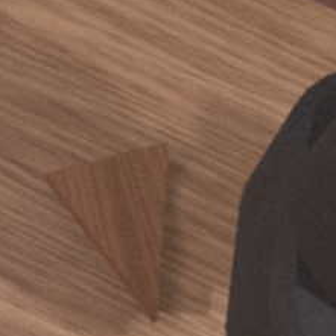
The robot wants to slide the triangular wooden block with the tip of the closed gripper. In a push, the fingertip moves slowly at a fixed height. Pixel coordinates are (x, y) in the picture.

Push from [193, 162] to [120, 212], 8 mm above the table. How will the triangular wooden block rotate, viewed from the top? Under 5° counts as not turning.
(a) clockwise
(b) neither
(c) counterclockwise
c
